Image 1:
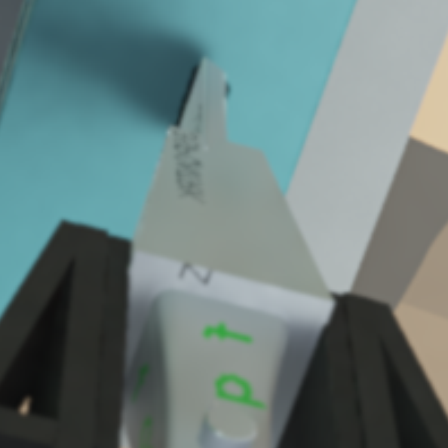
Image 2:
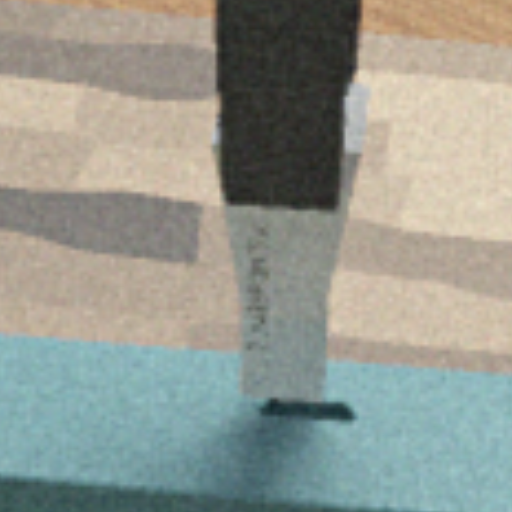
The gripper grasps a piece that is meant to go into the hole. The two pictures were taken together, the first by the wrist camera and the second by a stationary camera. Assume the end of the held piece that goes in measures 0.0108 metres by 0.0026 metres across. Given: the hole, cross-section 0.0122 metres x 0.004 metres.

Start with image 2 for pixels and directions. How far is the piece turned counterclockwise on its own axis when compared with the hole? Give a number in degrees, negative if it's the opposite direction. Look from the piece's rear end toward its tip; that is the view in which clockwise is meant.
0

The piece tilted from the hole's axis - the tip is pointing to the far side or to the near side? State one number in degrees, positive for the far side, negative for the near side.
0

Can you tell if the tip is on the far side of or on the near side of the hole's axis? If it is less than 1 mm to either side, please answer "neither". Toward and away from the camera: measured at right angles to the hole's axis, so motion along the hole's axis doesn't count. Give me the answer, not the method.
neither

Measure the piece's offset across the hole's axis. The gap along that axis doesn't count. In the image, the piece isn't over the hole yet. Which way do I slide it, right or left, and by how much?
Right, 3.2 mm

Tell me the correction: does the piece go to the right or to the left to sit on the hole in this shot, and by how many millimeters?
To the right, 3.2 millimeters
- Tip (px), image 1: [200, 104]
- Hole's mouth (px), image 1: [197, 121]
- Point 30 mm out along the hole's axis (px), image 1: [198, 299]
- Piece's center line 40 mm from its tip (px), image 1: [202, 359]
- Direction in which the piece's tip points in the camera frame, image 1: [-0.01, -0.31, 0.95]
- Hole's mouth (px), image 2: [307, 408]
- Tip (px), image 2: [282, 393]
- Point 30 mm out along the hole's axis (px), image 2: [315, 209]
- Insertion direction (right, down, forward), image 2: [0.03, 0.83, 0.56]
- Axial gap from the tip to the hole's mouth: 2.4 mm
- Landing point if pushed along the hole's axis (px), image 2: [281, 409]
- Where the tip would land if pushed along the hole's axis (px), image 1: [200, 92]
